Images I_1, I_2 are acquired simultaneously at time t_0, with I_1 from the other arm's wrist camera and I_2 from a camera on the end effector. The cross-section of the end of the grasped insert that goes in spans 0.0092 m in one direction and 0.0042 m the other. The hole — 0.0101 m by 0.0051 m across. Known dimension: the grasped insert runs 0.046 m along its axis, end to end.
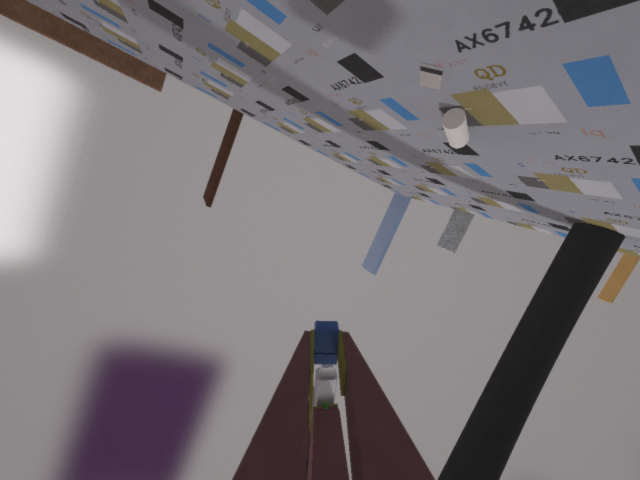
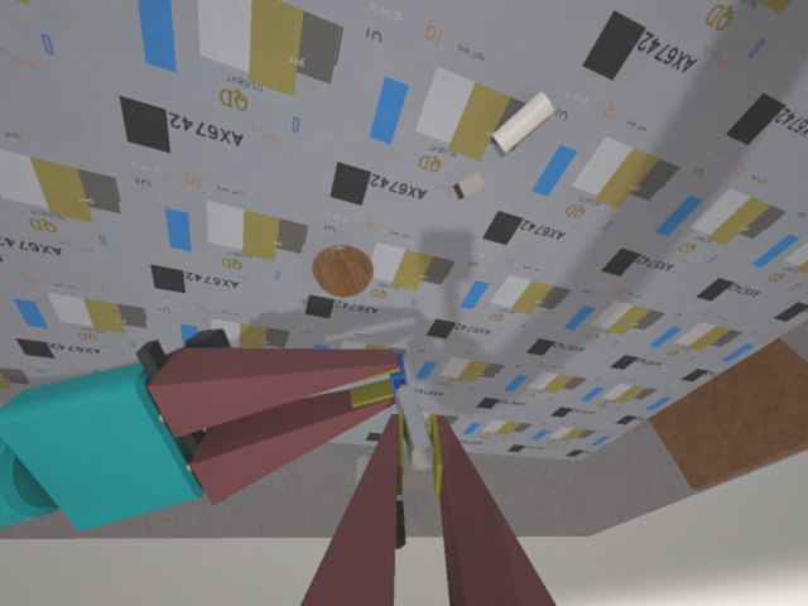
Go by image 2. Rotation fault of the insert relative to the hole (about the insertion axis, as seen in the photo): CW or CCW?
CW
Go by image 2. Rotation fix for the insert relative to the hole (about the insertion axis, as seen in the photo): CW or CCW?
CCW
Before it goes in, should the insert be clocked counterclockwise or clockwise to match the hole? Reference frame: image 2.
counterclockwise
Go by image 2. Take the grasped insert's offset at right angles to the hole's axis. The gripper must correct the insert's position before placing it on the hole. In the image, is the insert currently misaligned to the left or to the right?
To the right
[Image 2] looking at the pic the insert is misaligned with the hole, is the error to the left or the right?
to the right
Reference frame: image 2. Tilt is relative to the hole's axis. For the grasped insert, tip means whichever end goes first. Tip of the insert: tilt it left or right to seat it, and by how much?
Right by 6°
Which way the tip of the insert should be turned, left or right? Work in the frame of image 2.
It should be turned to the right.
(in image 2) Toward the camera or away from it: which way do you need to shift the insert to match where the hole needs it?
Away
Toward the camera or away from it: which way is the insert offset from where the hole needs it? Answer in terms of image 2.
Toward
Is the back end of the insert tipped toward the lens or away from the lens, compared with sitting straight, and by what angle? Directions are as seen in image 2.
Away from the lens, 3°
